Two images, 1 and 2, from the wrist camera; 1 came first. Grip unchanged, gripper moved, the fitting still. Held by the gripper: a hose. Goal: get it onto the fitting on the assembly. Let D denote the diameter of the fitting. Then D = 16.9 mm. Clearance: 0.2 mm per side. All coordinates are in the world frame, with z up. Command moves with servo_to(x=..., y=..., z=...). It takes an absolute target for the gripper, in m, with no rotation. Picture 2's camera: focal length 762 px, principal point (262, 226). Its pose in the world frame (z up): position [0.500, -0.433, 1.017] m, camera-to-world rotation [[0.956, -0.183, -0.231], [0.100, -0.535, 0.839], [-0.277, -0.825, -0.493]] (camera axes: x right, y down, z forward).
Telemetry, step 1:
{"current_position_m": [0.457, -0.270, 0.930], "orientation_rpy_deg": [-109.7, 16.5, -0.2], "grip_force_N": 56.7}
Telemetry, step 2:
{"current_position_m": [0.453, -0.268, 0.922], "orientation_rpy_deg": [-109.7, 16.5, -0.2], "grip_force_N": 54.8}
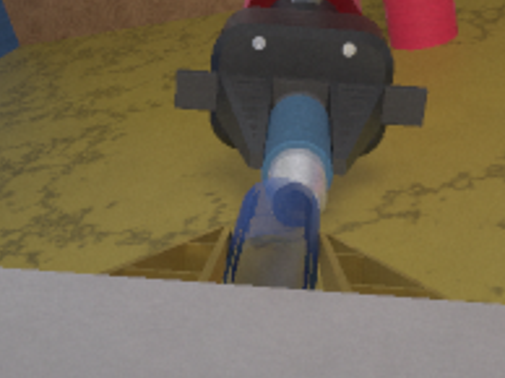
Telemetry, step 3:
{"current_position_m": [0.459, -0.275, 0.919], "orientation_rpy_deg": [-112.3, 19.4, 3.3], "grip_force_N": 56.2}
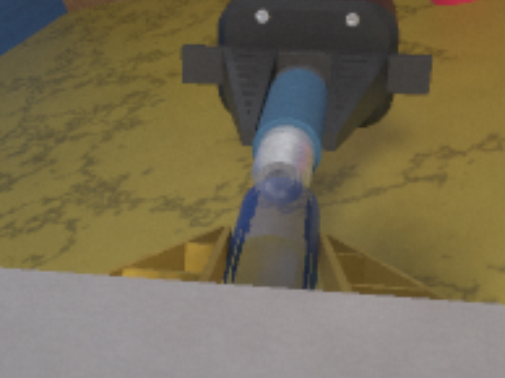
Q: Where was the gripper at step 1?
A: [0.457, -0.270, 0.930]
